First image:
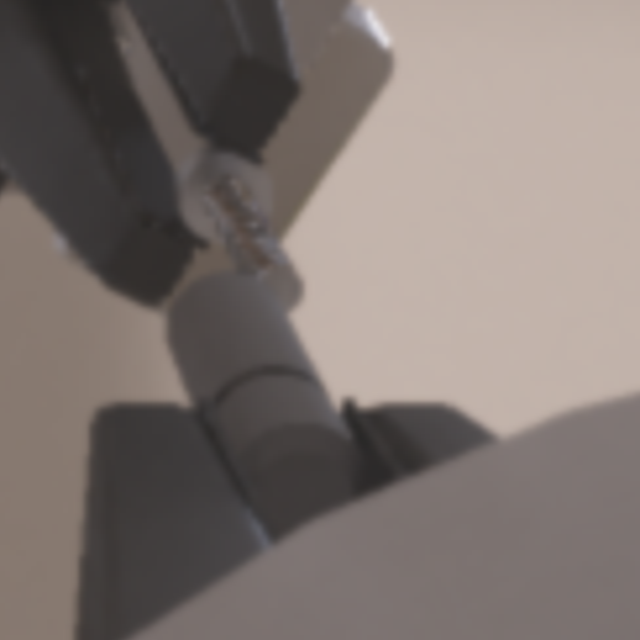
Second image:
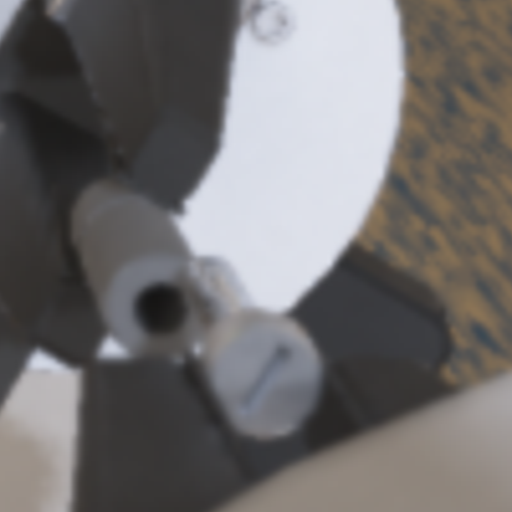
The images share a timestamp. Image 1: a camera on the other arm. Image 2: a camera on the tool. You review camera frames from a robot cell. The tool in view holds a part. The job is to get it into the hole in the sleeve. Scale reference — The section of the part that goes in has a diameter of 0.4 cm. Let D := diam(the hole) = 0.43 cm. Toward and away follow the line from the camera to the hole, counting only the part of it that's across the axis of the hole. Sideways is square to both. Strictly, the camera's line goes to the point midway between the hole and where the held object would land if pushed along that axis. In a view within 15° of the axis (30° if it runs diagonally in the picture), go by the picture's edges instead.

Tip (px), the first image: (278, 292)
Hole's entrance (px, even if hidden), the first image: (224, 325)
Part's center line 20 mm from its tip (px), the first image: (227, 199)
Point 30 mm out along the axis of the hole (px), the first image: (153, 170)
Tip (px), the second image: (210, 279)
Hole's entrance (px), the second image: (160, 309)
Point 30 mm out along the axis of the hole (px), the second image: (234, 465)
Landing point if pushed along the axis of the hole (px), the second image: (203, 268)
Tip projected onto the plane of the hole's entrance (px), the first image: (287, 309)
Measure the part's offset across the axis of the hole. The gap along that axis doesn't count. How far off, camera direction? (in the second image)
1.4 mm too close to the camera.
